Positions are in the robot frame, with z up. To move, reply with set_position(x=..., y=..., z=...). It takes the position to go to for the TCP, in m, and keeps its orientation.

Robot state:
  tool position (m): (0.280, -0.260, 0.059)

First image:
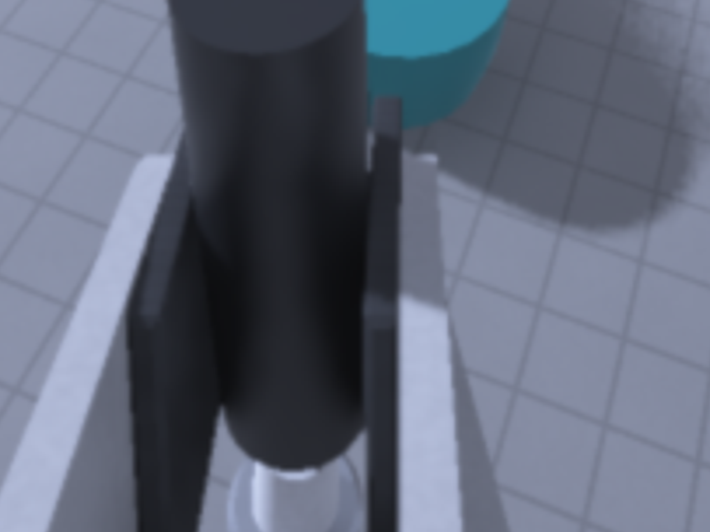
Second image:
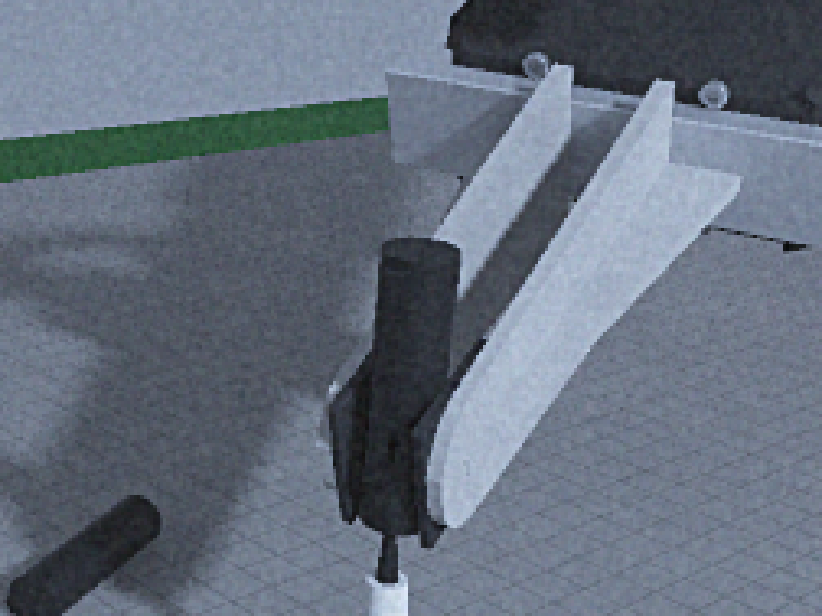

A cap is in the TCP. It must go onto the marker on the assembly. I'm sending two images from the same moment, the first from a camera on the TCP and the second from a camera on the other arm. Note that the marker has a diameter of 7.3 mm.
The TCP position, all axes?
(0.280, -0.260, 0.059)

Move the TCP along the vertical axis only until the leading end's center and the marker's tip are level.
set_position(x=0.280, y=-0.260, z=0.057)
